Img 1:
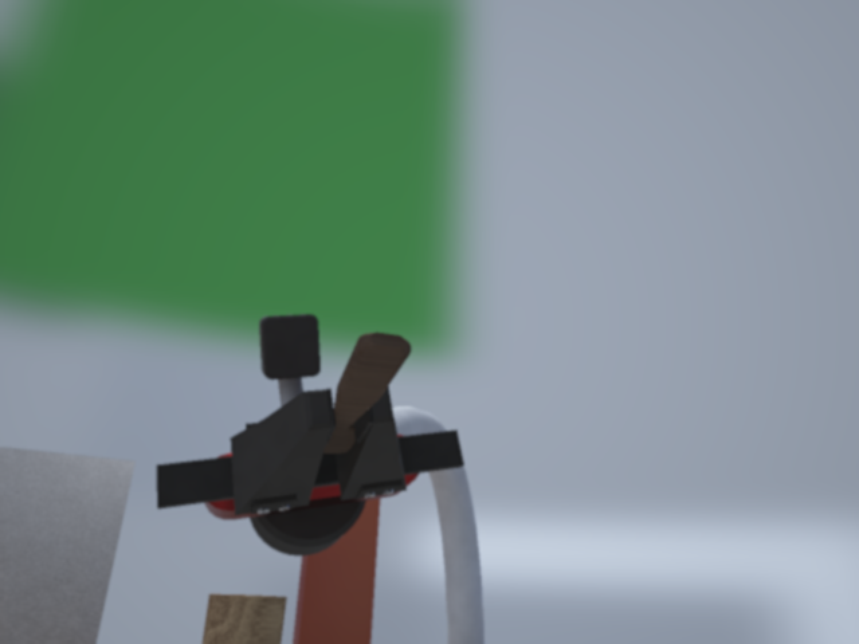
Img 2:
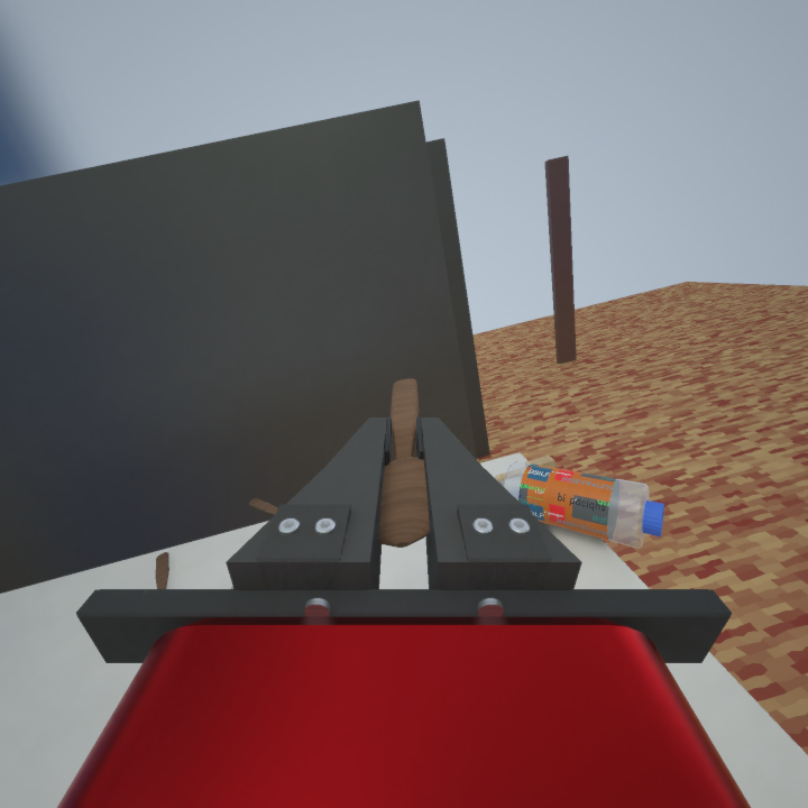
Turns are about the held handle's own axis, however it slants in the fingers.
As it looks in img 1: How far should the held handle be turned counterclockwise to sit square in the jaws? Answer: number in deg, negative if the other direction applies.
12.1
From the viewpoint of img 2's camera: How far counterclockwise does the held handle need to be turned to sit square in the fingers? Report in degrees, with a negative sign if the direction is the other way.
-12.1
